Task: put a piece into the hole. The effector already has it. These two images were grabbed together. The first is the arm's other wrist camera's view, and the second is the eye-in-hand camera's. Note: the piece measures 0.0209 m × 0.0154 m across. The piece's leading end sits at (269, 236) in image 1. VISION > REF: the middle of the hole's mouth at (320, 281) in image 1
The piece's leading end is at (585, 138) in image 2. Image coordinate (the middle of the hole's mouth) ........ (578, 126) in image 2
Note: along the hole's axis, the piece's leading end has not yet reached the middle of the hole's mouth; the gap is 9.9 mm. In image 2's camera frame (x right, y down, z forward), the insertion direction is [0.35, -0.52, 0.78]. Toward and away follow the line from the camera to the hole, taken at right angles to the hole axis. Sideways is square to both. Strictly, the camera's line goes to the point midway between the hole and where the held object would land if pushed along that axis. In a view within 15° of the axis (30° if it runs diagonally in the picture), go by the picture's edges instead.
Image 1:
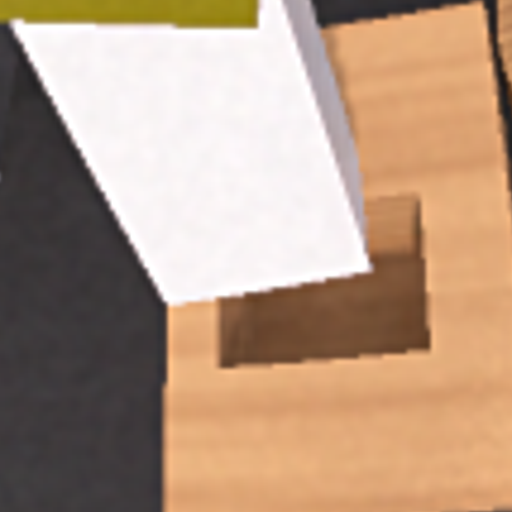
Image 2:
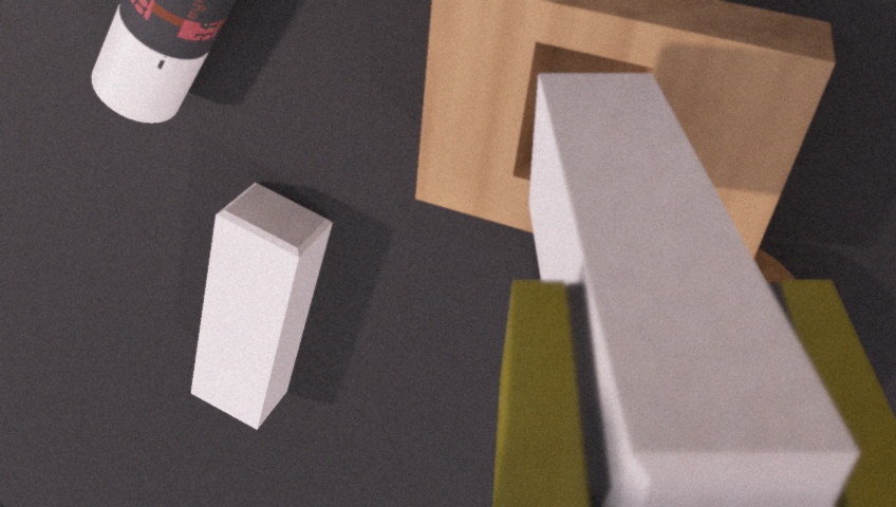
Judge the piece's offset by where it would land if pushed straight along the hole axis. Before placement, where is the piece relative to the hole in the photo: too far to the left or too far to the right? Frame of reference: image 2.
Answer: It's too far to the right.

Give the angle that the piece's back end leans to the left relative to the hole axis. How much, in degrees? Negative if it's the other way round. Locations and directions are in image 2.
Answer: -20

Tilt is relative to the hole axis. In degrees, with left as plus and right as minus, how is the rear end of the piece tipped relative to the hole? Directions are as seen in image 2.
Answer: -20°

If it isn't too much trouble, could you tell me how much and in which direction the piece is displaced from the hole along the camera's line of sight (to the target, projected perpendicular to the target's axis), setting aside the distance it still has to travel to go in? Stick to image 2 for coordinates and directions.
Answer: 3.7 mm toward the camera

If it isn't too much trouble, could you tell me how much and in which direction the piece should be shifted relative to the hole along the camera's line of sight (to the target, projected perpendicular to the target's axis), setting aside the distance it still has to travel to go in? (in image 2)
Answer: 3.7 mm away from the camera

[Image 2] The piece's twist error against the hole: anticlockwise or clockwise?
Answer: The twist error is anticlockwise.

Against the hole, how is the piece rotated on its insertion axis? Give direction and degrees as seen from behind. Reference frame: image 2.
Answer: Anticlockwise 6°

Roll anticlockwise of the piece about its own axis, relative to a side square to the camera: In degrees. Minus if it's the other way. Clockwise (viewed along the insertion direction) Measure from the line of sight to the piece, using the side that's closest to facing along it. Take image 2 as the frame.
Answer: -21
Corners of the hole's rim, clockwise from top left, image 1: (218, 216), (419, 191), (430, 350), (218, 368)
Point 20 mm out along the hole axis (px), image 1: (273, 230)
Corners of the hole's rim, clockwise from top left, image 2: (535, 41), (654, 68), (617, 204), (512, 176)
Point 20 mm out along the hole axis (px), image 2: (546, 182)
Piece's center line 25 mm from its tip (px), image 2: (616, 235)
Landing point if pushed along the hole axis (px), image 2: (599, 112)
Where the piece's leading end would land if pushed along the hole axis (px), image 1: (292, 261)

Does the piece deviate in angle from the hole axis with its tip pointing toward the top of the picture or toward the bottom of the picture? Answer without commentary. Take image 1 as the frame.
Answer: Down

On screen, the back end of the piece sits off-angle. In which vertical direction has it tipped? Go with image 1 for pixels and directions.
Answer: Up
